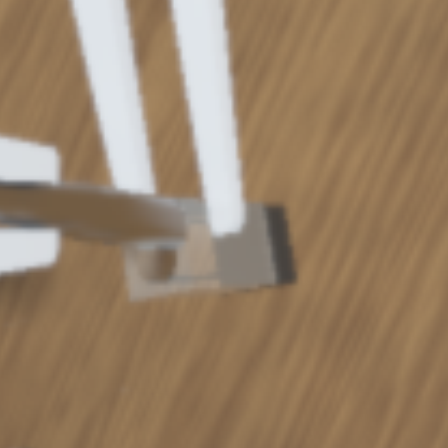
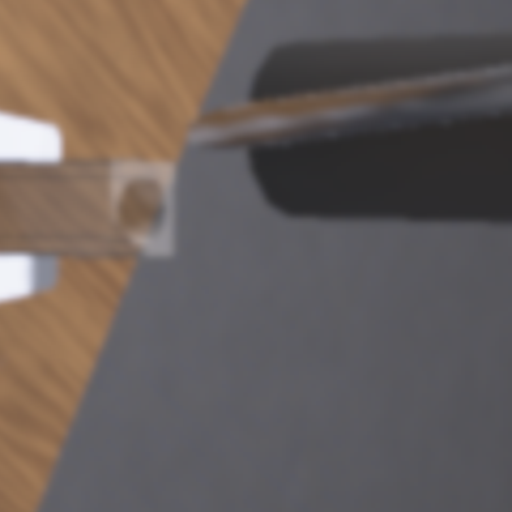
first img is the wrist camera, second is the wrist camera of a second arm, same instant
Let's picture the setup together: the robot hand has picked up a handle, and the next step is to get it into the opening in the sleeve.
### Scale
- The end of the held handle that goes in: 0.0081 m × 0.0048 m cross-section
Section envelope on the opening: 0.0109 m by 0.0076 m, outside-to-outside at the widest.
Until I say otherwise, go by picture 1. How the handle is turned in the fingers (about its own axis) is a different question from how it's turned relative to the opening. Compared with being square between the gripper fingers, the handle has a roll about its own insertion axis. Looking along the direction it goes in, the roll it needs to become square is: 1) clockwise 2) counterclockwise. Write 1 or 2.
1
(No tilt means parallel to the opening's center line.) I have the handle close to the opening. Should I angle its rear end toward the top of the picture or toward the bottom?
Bottom
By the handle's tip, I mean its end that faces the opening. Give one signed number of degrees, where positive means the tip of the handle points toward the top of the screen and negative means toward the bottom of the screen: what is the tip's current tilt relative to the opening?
-2
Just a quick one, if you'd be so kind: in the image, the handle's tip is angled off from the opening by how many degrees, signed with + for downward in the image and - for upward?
+2°
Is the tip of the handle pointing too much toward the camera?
No
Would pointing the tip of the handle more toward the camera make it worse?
No
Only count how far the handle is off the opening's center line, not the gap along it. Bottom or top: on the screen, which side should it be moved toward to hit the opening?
bottom
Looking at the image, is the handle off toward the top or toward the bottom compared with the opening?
It's off toward the top of the image.
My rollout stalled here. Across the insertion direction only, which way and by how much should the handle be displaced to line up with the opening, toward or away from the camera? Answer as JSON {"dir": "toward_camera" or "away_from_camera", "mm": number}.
{"dir": "away_from_camera", "mm": 8.4}
